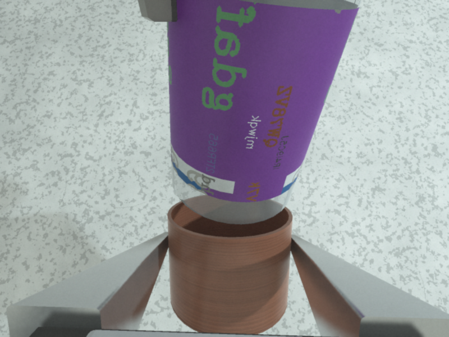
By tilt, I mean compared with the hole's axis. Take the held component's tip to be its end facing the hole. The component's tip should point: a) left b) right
b
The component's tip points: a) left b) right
a
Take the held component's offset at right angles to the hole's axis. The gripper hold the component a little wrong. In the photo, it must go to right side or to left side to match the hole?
Left side
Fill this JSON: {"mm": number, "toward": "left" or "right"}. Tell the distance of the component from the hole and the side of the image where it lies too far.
{"mm": 1, "toward": "right"}
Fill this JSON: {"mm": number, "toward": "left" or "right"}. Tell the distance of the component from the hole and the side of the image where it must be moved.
{"mm": 1, "toward": "left"}
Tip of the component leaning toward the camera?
No
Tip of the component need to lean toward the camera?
Yes
